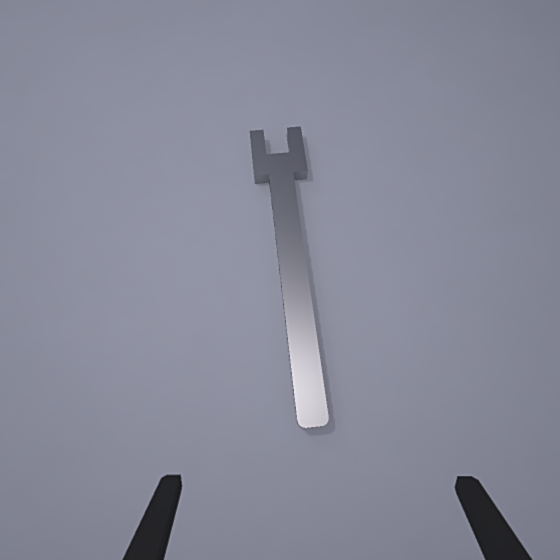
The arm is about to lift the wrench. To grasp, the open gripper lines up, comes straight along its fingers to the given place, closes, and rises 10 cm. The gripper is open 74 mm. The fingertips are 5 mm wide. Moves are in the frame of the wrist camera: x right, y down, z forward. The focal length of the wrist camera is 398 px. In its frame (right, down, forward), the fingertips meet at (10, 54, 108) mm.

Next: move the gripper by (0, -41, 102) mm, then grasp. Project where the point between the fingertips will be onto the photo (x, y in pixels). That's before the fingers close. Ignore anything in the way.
(299, 304)

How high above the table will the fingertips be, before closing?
9 mm

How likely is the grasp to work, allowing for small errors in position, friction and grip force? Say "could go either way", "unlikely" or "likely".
could go either way
